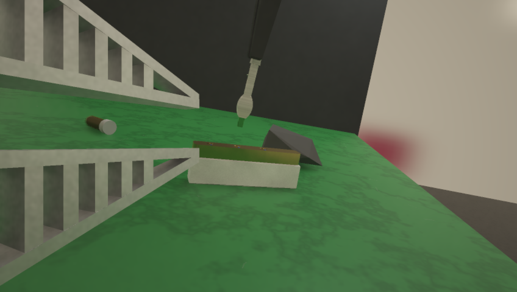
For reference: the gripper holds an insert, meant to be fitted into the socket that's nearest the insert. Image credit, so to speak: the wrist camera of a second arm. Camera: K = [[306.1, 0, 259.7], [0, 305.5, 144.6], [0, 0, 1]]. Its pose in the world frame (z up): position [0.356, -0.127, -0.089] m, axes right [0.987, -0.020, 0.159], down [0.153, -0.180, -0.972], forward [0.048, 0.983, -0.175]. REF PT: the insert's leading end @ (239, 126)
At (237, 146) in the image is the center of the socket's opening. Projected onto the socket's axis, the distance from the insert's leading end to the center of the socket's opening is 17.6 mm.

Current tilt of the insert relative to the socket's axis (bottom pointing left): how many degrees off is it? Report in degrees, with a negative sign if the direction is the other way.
5.1
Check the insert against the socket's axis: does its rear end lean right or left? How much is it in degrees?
Right, 5.1°
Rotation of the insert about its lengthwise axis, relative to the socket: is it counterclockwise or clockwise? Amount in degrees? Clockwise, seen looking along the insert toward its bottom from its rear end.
Hard to tell from this view: somewhere between 21.0° clockwise and 64.0° counterclockwise. A closer look or another angle would help.
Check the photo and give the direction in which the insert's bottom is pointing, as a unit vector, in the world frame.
[-0.09, 0.04, -1.00]
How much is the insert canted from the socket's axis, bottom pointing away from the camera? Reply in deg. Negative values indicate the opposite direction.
2.7
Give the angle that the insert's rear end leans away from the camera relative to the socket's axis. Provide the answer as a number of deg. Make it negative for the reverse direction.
-2.7
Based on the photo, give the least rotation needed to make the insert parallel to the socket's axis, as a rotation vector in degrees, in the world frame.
[-3, -5, 0]
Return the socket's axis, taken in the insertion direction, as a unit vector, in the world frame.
[0.00, 0.00, -1.00]
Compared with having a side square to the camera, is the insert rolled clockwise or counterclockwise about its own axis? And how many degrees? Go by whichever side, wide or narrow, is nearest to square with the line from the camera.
Unclear from this view: probably between 17.0° clockwise and 67.0° counterclockwise. A closer look or another angle would help.
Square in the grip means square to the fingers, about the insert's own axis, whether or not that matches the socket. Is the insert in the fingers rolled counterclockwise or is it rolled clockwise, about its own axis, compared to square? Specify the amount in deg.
Unclear from this view: somewhere between 6.0° clockwise and 79.0° counterclockwise. I'd look again from closer, or from another side.
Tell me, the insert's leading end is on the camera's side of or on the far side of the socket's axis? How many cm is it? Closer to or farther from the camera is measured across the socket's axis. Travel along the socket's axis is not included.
Unclear from this view: somewhere between 0.00 cm and 2.10 cm to the far side. A closer look or another angle would help.
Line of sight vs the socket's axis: 79.0°
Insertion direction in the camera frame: [-0.16, 0.97, 0.17]
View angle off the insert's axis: 80.1°
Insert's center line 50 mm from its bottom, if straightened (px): (248, 71)
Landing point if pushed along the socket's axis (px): (236, 145)
